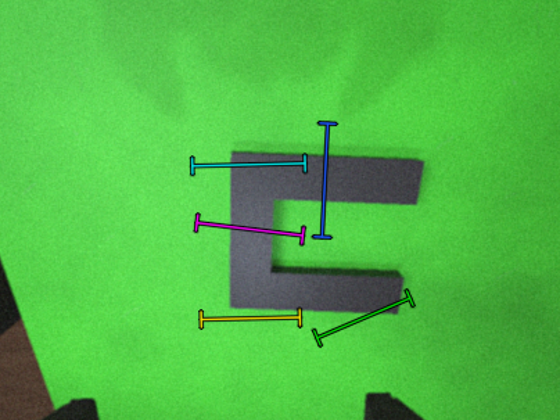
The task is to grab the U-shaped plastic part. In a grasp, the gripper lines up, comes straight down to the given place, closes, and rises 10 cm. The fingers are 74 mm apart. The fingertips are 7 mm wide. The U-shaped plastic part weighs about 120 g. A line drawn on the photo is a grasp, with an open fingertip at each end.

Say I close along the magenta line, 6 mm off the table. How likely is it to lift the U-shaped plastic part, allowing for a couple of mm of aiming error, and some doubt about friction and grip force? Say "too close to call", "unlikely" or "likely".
likely
